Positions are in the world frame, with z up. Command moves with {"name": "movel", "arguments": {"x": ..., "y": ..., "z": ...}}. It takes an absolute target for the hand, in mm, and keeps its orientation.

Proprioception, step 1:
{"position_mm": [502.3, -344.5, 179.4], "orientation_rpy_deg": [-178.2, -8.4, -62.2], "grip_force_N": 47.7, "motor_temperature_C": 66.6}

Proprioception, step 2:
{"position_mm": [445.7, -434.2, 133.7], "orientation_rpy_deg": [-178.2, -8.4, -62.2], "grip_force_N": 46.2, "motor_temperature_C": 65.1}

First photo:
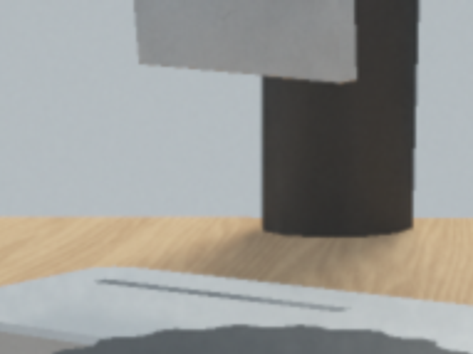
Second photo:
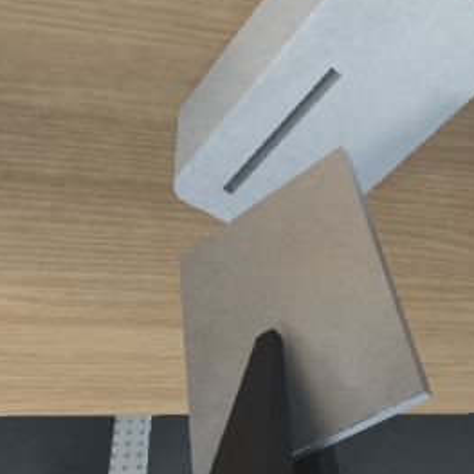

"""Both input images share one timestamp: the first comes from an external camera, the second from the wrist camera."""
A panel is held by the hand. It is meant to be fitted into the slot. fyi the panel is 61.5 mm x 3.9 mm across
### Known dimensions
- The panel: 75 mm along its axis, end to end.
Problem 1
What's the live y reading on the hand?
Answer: -434.2
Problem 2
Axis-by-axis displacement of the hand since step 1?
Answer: [-56.6, -89.7, -45.7]
